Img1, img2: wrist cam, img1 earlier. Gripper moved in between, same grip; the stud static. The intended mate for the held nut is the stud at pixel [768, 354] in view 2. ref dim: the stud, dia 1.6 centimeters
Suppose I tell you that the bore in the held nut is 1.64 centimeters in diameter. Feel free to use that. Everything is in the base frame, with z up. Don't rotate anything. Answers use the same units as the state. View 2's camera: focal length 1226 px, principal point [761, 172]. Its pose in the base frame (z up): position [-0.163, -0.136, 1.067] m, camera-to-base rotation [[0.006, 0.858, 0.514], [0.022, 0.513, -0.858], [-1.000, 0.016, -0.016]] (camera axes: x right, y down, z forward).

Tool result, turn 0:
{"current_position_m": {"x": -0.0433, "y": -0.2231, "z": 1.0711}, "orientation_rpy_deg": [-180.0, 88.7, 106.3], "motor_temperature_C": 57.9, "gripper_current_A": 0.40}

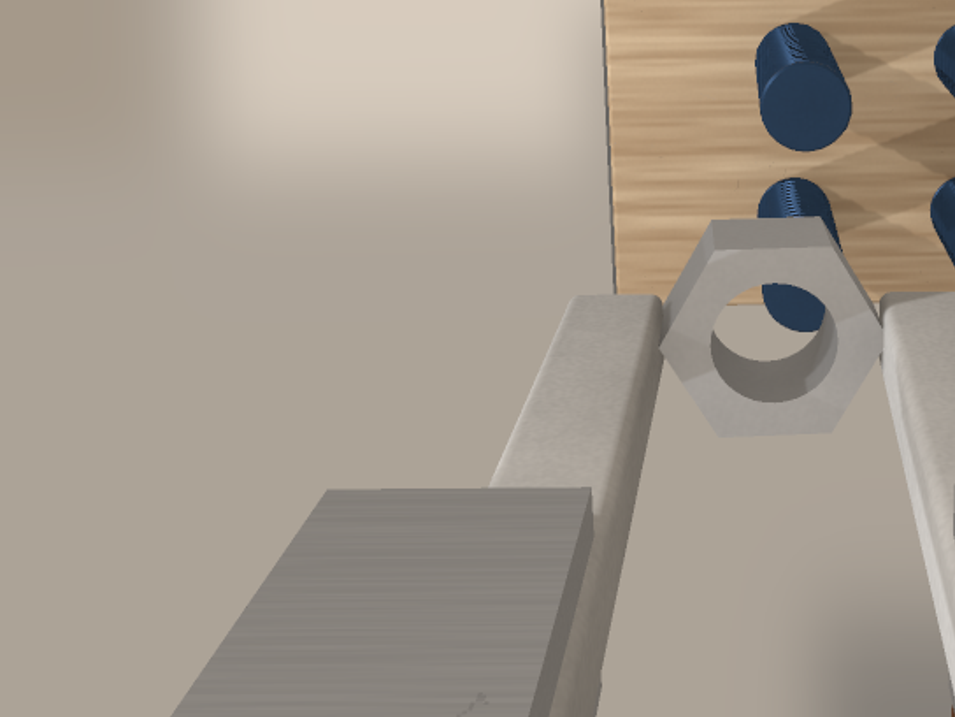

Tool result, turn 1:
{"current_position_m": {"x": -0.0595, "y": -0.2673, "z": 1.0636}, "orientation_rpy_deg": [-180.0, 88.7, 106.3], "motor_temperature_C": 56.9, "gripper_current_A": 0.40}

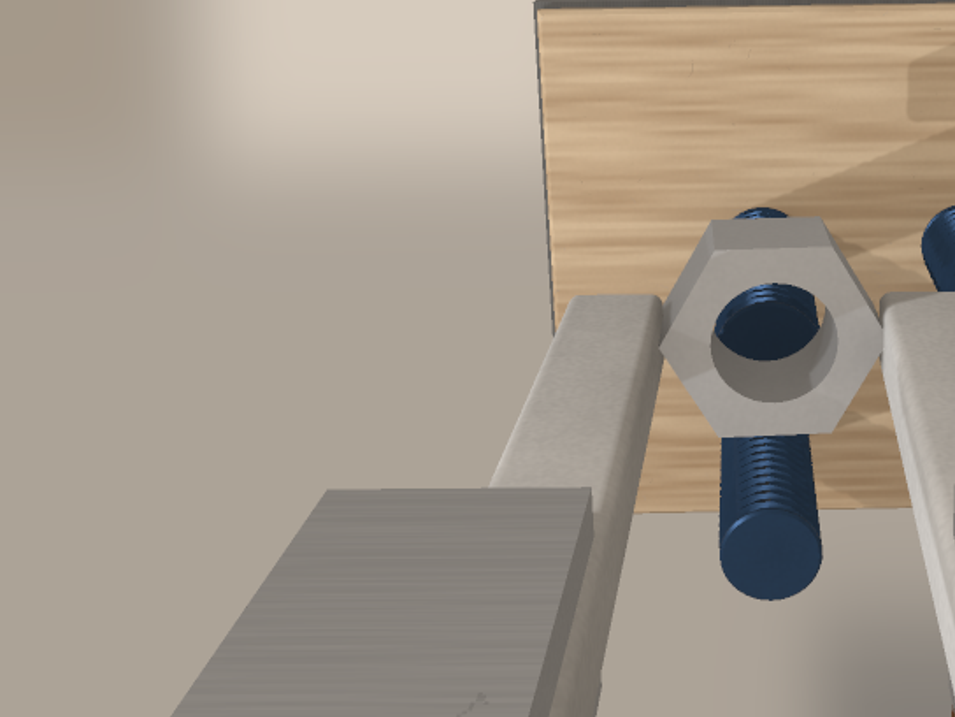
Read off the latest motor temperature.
56.9 C
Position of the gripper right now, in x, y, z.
{"x": -0.0595, "y": -0.2673, "z": 1.0636}
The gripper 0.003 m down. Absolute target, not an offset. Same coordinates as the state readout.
{"x": -0.0595, "y": -0.2673, "z": 1.0606}
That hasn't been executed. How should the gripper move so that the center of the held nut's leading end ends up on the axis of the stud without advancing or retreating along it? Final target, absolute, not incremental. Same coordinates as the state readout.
{"x": -0.0516, "y": -0.2650, "z": 1.0633}
